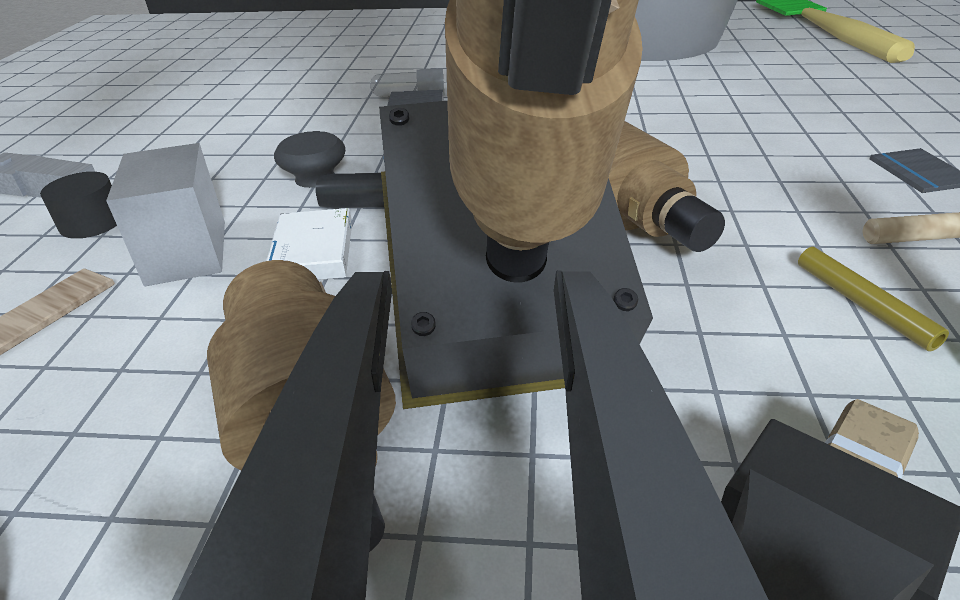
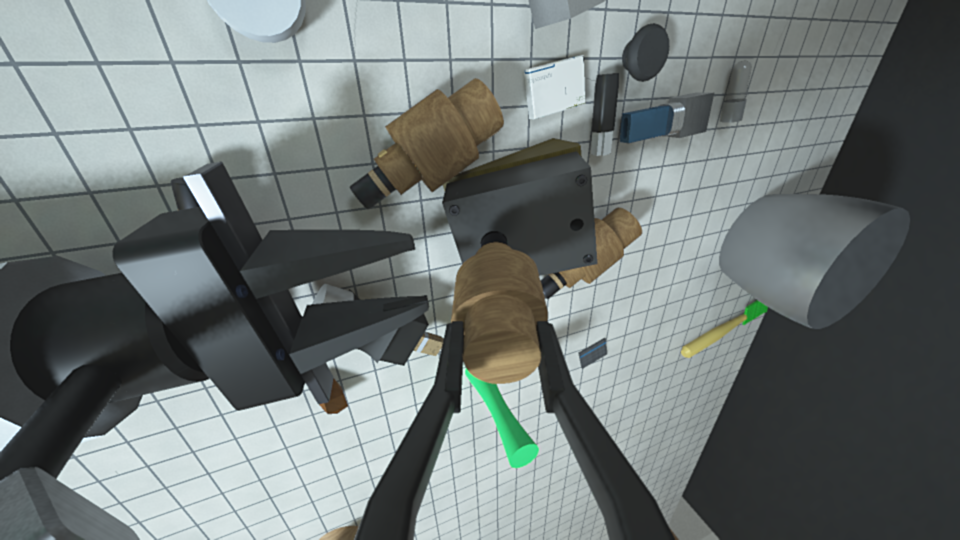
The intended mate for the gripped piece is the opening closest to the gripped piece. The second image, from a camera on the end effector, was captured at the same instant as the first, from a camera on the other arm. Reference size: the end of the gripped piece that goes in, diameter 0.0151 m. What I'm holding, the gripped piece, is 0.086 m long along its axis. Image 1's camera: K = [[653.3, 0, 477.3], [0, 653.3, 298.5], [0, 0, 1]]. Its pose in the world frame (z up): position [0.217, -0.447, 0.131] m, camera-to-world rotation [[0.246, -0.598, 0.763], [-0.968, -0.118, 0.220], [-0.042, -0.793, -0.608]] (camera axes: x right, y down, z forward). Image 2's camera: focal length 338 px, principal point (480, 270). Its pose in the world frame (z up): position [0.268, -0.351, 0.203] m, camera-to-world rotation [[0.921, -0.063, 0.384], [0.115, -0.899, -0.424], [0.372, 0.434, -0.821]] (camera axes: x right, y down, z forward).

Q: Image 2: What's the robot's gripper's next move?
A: It's lined up and straight, so guide it straight in.
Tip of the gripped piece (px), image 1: (516, 252)
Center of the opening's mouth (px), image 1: (516, 256)
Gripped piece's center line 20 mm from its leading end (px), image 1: (522, 202)
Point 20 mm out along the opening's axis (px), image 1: (522, 207)
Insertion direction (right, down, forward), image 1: [-0.01, 0.50, 0.86]
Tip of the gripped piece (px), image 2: (494, 244)
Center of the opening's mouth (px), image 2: (494, 242)
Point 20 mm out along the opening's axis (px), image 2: (495, 261)
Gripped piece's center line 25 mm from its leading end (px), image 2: (495, 267)
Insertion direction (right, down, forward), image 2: [0.00, -0.55, 0.83]
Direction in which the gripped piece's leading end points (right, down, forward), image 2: [0.00, -0.55, 0.83]
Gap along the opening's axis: 1.6 mm
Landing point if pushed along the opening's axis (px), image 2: (494, 242)
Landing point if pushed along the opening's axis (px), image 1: (516, 256)
